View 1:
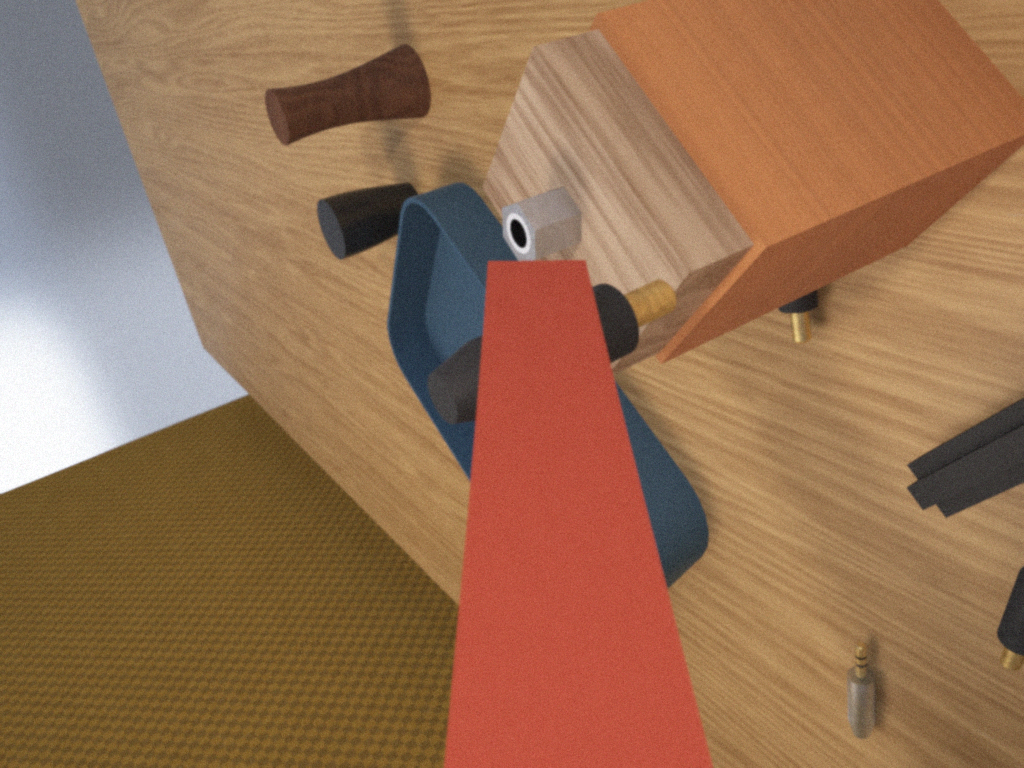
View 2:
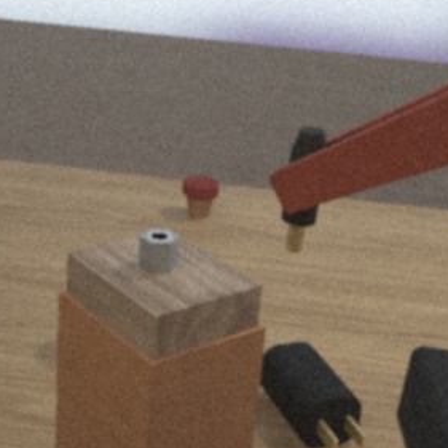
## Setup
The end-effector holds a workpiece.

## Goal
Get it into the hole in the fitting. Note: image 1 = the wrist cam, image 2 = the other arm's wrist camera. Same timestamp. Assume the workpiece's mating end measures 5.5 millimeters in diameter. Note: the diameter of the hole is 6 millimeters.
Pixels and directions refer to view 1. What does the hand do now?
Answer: Swing the workpiece's rear end 2 degrees away from the camera, pivoting on its tip. Move the workpiece 19.1 mm up in the image and 40.2 mm away from the camera. Then slide it straight in.
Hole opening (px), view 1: [518, 233]
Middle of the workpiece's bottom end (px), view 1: [667, 294]
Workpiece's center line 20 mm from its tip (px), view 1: [566, 341]
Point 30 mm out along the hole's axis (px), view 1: [380, 284]
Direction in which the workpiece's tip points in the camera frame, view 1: [0.81, -0.38, 0.45]
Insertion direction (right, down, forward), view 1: [0.83, -0.37, 0.41]
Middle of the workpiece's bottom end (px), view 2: [293, 250]
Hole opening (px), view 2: [159, 236]
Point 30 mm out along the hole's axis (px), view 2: [164, 150]
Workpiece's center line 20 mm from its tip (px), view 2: [302, 193]
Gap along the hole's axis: 1.4 mm
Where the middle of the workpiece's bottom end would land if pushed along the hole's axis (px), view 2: [292, 254]
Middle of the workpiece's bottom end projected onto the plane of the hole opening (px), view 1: [674, 291]
